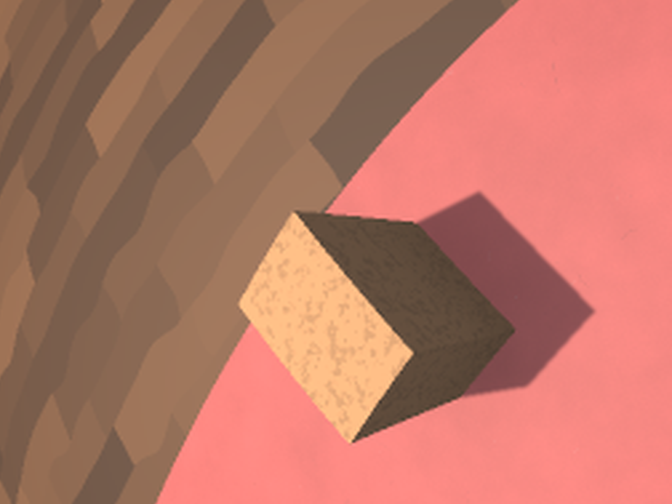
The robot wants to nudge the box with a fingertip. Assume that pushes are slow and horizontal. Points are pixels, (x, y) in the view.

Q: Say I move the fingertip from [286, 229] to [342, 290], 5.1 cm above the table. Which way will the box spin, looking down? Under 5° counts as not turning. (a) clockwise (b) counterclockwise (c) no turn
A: c
